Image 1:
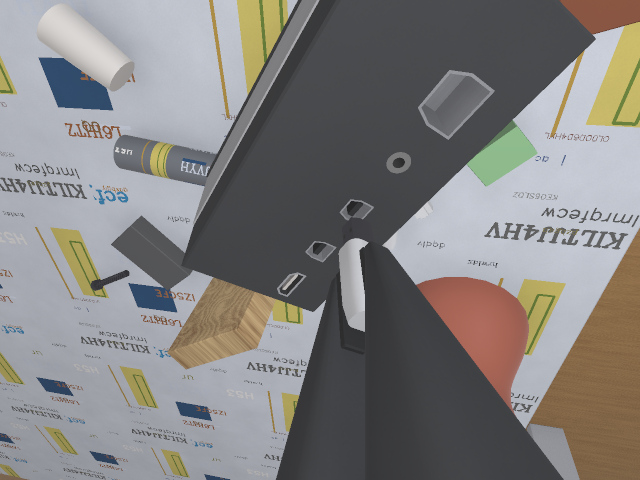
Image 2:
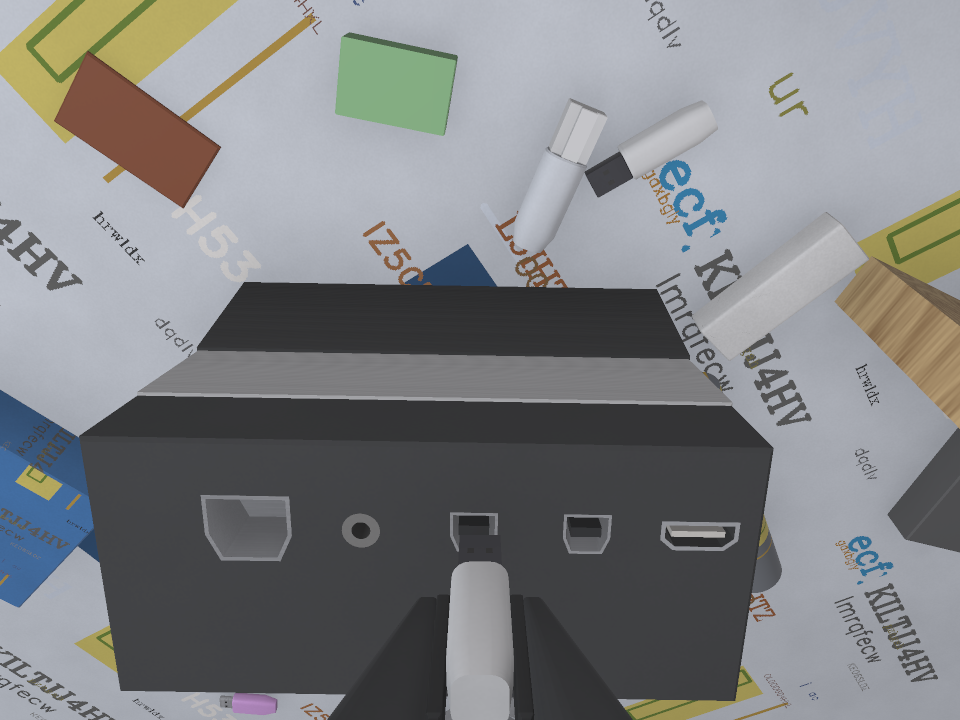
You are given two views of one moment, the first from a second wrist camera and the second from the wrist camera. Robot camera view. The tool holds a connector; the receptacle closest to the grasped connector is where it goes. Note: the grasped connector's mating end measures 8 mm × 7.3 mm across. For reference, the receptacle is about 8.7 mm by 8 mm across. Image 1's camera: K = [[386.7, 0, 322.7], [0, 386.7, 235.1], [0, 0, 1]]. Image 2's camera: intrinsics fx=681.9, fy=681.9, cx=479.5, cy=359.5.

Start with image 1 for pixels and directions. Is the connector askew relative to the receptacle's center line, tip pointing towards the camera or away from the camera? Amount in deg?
0°
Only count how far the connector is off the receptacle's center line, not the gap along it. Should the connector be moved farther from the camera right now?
No
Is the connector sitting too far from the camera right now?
Yes
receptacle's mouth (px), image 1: [355, 211]
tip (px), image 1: [355, 226]
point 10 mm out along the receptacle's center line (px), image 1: [358, 230]
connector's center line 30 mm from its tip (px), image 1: [363, 295]
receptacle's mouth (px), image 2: [473, 532]
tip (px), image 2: [479, 550]
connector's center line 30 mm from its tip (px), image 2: [479, 658]
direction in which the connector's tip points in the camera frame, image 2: [0.00, -0.29, 0.96]
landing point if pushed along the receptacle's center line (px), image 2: [480, 532]
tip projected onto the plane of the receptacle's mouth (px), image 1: [353, 213]
